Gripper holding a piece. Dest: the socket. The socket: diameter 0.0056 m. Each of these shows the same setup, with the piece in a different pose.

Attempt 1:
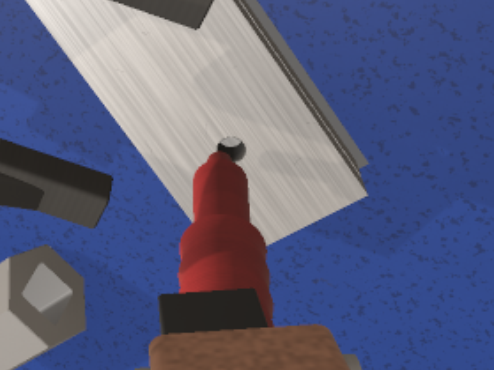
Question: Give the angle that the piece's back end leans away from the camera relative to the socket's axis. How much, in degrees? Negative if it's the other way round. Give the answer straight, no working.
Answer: +2

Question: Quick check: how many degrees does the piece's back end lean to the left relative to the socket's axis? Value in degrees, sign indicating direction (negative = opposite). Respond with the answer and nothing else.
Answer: 0

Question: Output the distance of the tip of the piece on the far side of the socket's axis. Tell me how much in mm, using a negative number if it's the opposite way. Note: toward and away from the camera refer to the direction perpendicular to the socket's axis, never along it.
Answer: +0.1

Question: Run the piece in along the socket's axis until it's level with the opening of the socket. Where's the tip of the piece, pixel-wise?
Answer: (219, 150)

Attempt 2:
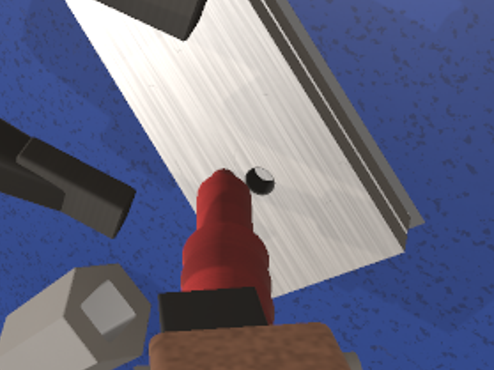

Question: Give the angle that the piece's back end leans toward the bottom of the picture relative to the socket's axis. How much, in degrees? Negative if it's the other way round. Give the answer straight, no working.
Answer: +2

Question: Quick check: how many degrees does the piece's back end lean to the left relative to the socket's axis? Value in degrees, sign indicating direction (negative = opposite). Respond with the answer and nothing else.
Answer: -16

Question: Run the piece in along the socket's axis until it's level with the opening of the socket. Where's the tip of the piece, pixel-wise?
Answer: (224, 177)

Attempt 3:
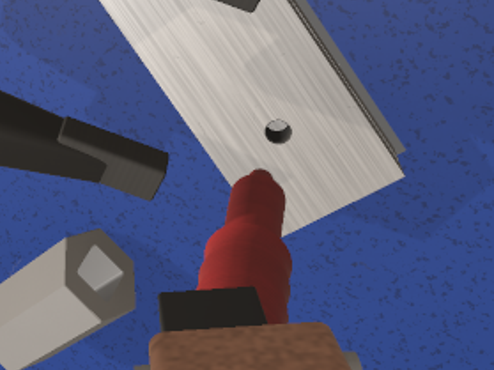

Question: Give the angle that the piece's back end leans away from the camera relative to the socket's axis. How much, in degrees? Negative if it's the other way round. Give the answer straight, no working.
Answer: 0

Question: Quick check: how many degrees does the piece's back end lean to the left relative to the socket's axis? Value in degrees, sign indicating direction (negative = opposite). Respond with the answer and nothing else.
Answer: +6

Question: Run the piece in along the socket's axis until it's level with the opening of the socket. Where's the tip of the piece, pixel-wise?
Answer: (258, 131)

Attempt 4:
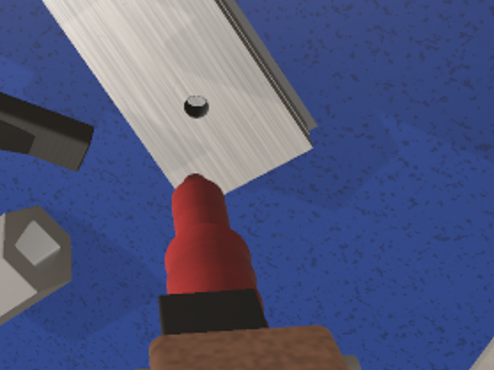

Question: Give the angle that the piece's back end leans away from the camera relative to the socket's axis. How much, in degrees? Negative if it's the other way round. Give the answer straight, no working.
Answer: -2

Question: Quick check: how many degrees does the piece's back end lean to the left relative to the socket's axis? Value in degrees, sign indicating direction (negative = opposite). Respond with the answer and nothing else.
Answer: -6

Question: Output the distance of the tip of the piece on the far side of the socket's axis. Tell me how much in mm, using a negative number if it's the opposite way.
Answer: +3.2

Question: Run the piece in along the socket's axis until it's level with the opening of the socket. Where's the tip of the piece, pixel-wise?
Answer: (198, 118)

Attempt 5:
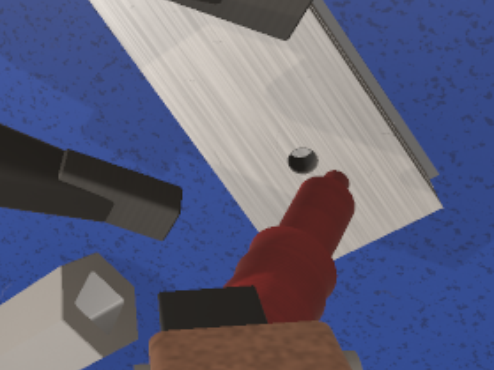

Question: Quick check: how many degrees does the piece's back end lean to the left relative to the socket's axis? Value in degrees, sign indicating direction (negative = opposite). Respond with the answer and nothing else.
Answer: +21

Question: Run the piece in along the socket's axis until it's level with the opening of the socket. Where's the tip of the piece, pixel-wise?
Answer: (331, 161)

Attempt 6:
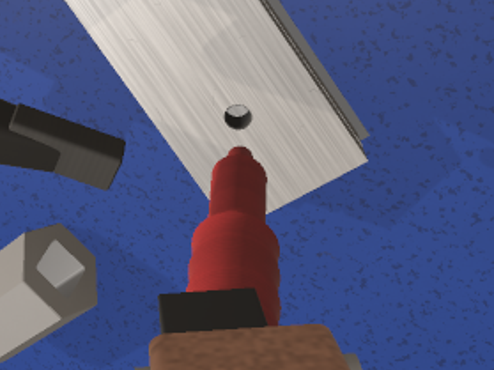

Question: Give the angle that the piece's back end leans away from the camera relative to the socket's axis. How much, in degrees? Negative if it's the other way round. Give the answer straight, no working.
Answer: +5

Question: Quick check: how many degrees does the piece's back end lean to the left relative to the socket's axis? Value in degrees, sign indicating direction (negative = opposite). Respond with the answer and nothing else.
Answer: +4

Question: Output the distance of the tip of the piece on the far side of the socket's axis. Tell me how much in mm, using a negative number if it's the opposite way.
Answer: +1.4

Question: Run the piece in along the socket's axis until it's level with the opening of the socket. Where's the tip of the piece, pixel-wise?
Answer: (238, 122)

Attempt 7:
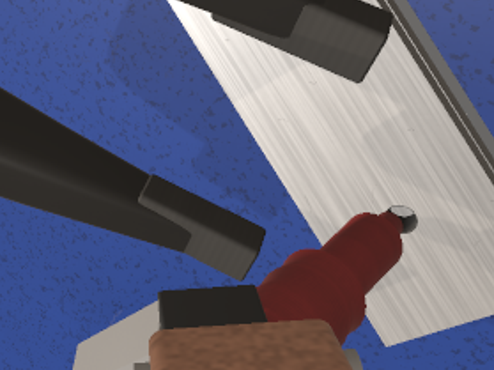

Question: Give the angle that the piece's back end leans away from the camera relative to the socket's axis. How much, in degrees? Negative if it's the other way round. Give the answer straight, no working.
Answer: -1

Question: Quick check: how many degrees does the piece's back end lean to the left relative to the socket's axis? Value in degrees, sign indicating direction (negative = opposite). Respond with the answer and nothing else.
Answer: +17

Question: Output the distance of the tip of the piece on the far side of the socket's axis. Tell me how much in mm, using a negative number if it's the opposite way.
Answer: -0.6

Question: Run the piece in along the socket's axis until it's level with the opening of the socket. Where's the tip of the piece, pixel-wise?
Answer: (391, 215)

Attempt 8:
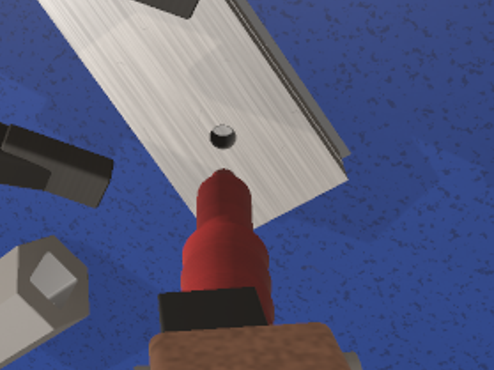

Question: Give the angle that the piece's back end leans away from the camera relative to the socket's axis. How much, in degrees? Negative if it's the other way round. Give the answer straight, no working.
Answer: 0

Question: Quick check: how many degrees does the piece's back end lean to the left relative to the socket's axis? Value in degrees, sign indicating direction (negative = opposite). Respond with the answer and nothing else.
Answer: 0

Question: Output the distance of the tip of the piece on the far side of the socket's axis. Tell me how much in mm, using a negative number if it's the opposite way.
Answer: 0.0

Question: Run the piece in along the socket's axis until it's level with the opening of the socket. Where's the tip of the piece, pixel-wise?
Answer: (222, 137)
